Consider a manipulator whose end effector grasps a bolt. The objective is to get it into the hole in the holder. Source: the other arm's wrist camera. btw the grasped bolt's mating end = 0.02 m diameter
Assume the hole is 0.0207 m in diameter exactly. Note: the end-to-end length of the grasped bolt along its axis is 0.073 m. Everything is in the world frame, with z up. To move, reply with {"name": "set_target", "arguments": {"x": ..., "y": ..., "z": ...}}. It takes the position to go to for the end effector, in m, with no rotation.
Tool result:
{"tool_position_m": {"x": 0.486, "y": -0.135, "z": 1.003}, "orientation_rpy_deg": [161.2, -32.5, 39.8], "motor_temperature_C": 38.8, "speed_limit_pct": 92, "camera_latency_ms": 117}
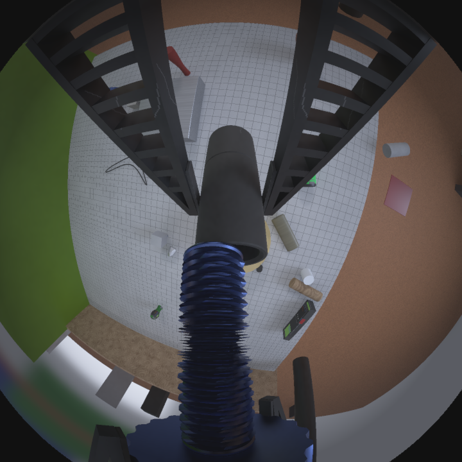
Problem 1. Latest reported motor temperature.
38.8 C
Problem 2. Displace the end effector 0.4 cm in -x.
{"name": "set_target", "arguments": {"x": 0.482, "y": -0.135, "z": 1.003}}
